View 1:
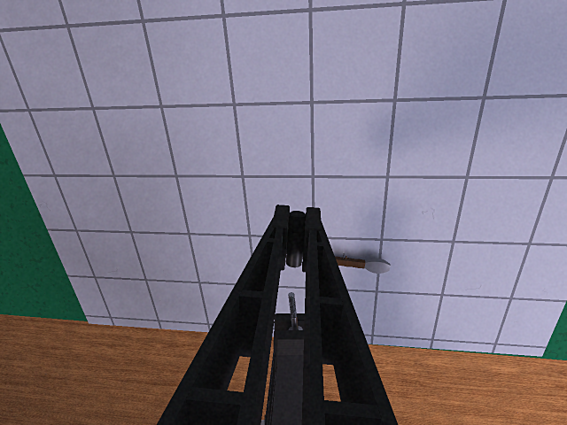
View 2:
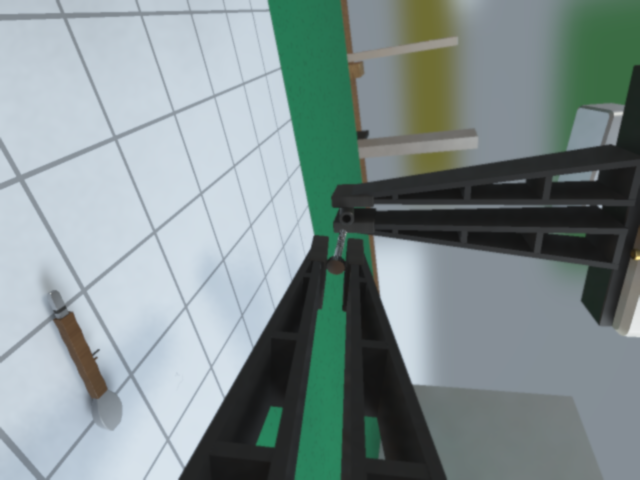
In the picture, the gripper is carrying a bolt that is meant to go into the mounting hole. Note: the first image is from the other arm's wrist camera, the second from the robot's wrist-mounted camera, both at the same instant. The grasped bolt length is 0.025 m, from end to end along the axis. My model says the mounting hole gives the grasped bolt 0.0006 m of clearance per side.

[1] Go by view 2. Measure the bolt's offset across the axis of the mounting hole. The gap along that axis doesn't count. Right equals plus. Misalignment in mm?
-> -1.3 mm
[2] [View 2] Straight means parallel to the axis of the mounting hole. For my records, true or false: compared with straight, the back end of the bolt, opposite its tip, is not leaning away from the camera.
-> False
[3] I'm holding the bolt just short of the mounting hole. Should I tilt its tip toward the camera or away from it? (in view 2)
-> Away from the camera.
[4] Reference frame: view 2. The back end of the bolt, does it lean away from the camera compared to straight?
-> Yes
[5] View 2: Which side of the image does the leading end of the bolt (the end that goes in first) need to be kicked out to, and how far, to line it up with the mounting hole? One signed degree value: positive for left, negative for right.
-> 4.7°
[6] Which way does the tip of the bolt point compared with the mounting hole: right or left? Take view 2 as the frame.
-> Right
